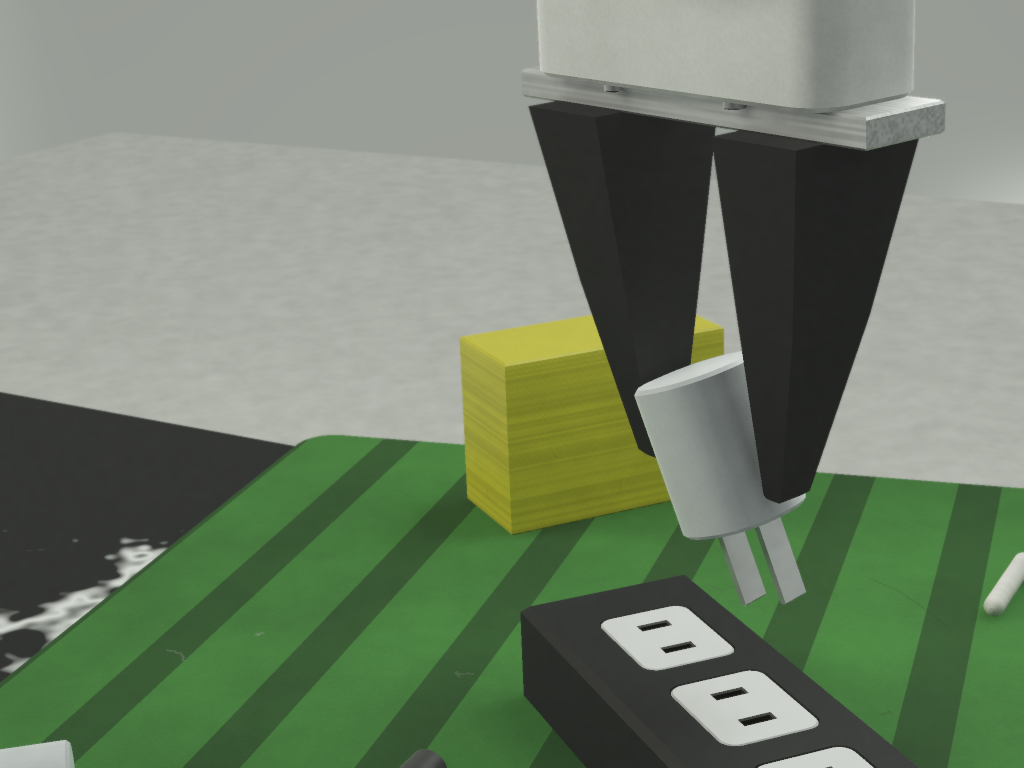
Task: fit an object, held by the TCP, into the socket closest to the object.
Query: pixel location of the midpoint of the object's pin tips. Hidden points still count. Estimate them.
(774, 600)
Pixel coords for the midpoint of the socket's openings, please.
(743, 706)
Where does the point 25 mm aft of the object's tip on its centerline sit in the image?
(735, 490)
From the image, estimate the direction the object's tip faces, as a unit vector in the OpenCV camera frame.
[0.33, 0.94, 0.08]
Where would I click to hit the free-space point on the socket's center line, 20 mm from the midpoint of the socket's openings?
(743, 622)
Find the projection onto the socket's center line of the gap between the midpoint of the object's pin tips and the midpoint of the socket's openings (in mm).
25.7
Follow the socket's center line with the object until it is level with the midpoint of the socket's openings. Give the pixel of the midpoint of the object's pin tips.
(773, 708)
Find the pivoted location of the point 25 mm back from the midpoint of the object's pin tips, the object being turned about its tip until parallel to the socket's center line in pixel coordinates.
(774, 490)
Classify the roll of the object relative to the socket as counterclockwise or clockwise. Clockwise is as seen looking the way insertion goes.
Counterclockwise
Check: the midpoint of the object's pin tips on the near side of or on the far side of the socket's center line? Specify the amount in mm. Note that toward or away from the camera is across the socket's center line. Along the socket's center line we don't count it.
0.5 mm to the near side
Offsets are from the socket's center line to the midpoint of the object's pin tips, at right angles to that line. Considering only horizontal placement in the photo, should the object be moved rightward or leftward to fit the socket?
It should be moved leftward.
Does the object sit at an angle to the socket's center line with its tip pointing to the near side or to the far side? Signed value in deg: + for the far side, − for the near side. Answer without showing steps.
-11
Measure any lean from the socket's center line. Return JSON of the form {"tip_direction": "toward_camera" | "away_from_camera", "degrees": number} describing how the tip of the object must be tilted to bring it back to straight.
{"tip_direction": "away_from_camera", "degrees": 11}
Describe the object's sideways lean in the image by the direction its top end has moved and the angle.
Left, 19°
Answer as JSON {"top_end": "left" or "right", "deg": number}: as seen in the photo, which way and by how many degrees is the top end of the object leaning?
{"top_end": "left", "deg": 19}
